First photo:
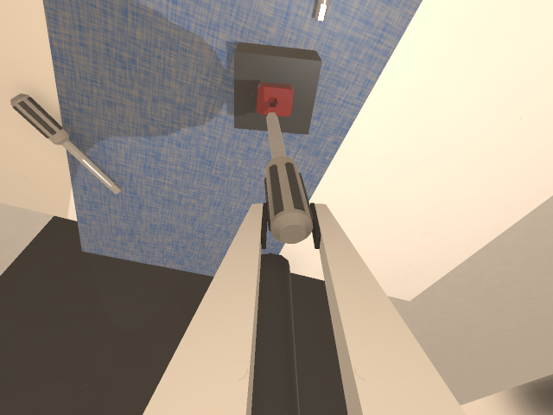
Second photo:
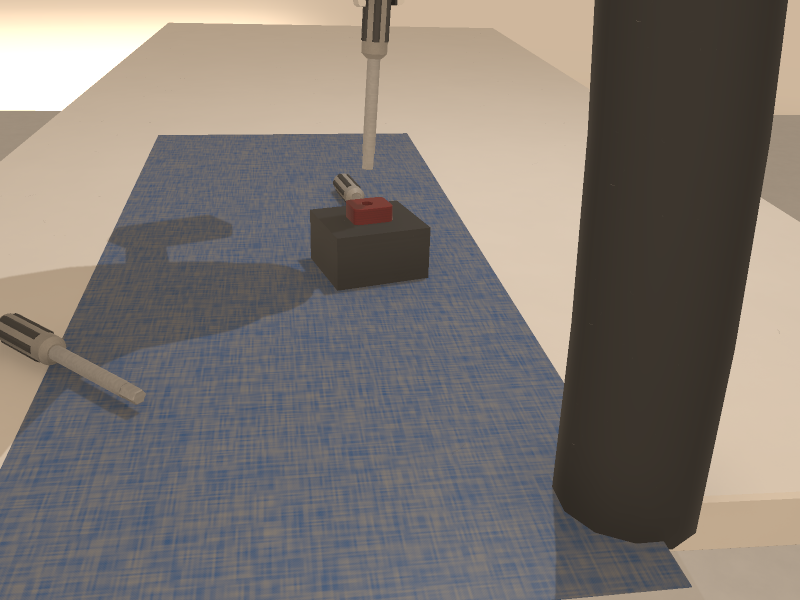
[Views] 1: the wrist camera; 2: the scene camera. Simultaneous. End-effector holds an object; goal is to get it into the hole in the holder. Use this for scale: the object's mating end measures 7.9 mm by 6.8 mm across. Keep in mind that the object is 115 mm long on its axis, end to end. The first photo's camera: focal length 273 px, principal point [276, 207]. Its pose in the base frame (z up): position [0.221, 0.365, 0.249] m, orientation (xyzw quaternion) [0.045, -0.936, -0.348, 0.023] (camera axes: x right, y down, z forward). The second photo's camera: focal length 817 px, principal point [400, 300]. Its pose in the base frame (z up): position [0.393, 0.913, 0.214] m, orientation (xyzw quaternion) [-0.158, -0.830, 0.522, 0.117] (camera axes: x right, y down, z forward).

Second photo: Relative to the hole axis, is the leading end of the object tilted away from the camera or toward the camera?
toward

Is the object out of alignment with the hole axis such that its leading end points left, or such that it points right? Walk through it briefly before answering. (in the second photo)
Leading end at [367, 168]
50 mm back along its center line: [372, 88]
If it were straight, that would be at [368, 89]
The difference has a component of 3.6 px right
At about 1.64 px/mm, that's 3.6 / 1.64 = 2.2 mm
Its back end leans asin(2.2 / 50) = 3° that way, so its leading end points left
Final answer: left

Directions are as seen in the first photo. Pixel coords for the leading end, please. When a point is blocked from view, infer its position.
[271, 117]

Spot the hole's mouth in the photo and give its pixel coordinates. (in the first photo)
[272, 102]

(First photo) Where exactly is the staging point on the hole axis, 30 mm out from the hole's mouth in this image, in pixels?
[272, 118]

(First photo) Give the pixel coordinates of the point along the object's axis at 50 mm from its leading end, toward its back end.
[277, 150]

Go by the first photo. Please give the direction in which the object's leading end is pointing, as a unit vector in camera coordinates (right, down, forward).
[-0.08, -0.62, 0.78]

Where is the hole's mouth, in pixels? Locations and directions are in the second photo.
[366, 203]

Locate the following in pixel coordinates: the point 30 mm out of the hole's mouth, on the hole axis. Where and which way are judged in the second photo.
[367, 158]

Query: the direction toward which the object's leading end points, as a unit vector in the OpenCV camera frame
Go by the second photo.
[-0.07, 0.93, 0.37]

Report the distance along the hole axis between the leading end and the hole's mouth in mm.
23.6 mm

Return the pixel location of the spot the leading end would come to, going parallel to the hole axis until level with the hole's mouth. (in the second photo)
[367, 204]

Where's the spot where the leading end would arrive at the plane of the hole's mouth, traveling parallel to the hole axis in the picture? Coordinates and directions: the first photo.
[271, 104]

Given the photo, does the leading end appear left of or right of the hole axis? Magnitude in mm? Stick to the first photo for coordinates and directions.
left, 0.6 mm
